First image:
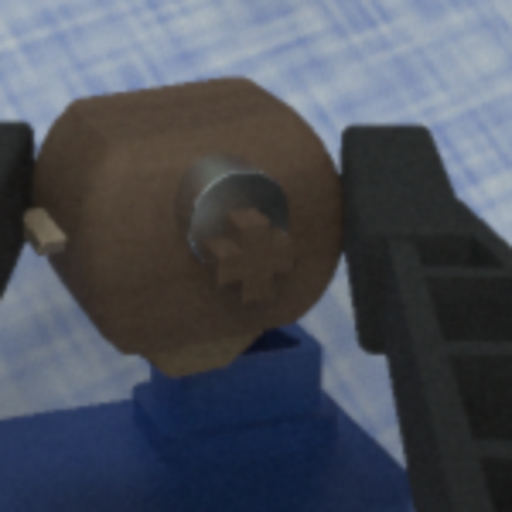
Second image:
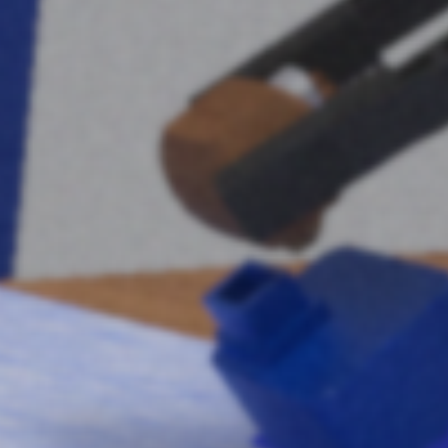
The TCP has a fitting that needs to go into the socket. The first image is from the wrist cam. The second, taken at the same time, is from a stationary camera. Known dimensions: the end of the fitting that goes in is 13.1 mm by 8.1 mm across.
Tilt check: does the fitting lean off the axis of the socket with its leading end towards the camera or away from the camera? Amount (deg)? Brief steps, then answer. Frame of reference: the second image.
If it were straight, the fitting would be seen about 68° from end-on
It's seen about 66° from end-on
Its back end leans 68 - 66 = 2° towards the camera, so its leading end points away from the camera
Answer: away, 2°
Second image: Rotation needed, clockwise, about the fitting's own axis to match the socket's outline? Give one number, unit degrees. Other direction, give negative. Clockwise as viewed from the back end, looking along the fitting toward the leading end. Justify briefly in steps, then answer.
Across its leading end, its midline runs from [291, 253] to [308, 238]
Matched to the socket, that would run from [290, 253] to [308, 238]
So it's rolled about 1° counterclockwise
Answer: 1
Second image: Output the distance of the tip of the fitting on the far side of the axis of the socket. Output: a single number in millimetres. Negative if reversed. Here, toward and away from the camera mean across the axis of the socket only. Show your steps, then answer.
The second image: leading end at [299, 245], socket at [244, 285]
The first image: leading end at [192, 363], socket at [235, 338]
Let g be the gap along the axis, d the offset away from the second image's camera, and s the offset to the right in the second image
s ≈ 11.6 mm
In the second image it looks 0.1 mm out along the axis: 0.93 g + 0.37 d - 0.01 s = 0.1
In the first image it looks -4.4 mm across the axis (right is positive): 1.0 d + 0.08 s = -4.4
Solving: g = 2.4 mm, d = -5.3 mm
Answer: -5.3
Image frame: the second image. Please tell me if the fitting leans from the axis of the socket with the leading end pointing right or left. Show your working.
Leading end at [299, 245]
20 mm back along its center line: [242, 148]
If it were straight, that would be at [236, 150]
The difference has a component of 6.2 px right
At about 6.13 px/mm, that's 6.2 / 6.13 = 1.0 mm
Its back end leans asin(1.0 / 20) = 3° that way, so its leading end points left
Answer: left
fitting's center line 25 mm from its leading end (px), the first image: [183, 135]
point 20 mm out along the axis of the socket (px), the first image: [237, 166]
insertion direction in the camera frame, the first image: [-0.01, 0.96, 0.27]
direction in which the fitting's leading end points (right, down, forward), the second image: [0.46, 0.73, 0.50]
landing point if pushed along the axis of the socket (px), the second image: [306, 256]
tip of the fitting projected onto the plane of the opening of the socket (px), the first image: [192, 384]
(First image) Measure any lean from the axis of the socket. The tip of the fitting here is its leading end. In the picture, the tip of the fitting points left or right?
right
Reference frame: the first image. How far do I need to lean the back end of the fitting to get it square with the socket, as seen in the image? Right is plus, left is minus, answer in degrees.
2°
